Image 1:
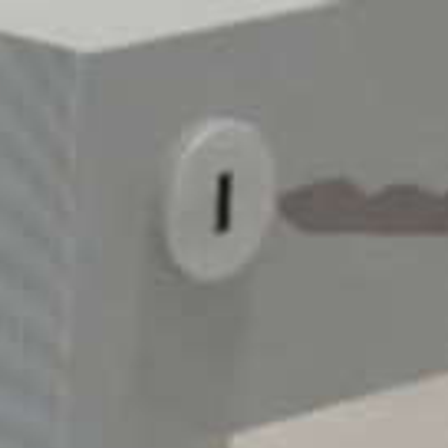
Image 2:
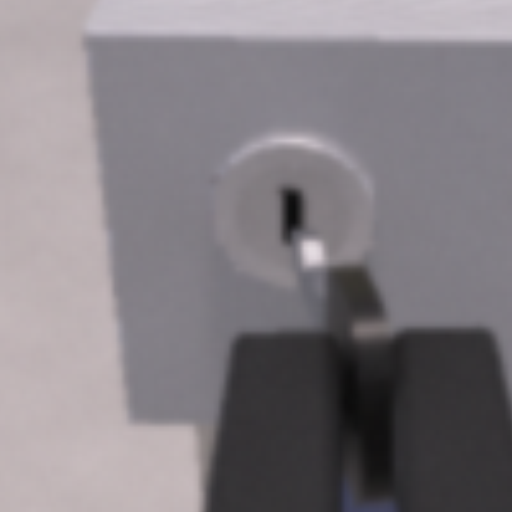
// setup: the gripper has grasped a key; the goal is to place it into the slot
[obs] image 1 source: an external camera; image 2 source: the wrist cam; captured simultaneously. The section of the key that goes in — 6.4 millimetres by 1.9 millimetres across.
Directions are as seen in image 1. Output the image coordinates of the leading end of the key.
(281, 203)
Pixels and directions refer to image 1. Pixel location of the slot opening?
(223, 202)
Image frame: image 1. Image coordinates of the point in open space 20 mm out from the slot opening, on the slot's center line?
(359, 240)
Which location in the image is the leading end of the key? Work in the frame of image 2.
(300, 239)
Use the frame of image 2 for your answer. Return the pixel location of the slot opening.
(292, 217)
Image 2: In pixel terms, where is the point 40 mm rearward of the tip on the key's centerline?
(363, 393)
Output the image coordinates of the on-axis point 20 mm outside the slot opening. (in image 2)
(272, 312)
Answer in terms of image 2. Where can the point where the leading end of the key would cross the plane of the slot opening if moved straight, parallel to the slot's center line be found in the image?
(306, 207)
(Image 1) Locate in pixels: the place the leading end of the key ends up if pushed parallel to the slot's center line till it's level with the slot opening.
(233, 190)
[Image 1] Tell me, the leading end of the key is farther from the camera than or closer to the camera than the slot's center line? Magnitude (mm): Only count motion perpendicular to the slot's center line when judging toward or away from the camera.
Farther, 1.0 mm
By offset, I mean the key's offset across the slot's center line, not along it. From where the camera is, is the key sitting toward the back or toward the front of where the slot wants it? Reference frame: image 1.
back
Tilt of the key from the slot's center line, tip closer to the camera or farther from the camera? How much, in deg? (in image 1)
Closer, 10 degrees
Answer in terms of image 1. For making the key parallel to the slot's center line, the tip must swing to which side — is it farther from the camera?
Yes
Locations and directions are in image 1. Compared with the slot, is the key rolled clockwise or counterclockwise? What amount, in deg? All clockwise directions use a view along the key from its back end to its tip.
0 degrees
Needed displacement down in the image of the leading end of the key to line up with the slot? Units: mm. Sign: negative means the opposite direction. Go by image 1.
1.6
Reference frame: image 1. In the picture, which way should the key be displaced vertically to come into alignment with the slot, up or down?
Down
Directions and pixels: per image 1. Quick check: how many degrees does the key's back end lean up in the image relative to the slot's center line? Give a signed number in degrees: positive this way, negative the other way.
13
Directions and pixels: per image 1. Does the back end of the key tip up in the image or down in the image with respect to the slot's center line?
Up
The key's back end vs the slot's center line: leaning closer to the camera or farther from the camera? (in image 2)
Closer
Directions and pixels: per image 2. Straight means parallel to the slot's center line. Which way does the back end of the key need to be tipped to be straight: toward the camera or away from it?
The back end needs to be tipped away from the camera.
